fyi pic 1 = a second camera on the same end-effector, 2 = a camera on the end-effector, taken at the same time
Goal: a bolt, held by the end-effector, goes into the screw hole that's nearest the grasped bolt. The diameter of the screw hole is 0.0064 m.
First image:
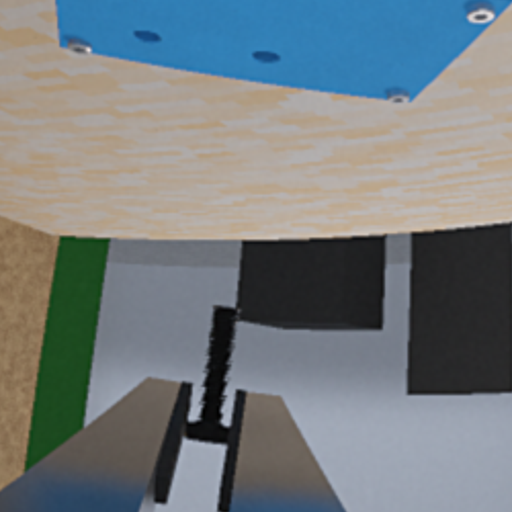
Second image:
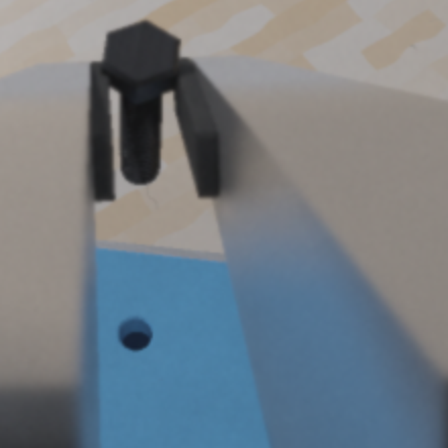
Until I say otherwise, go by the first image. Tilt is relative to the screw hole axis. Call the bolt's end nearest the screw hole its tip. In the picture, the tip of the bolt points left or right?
right
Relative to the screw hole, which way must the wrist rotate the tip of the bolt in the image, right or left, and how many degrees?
Left, 2 degrees
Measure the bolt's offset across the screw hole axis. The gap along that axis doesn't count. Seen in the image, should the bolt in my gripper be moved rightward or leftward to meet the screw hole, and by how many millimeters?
Rightward, 3.2 mm
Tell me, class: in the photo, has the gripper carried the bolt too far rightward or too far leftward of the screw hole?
It has carried it too far leftward.
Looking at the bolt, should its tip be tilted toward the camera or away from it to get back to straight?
toward
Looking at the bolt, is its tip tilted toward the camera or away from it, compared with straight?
away
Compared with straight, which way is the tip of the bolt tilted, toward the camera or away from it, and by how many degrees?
Away from the camera, 3°
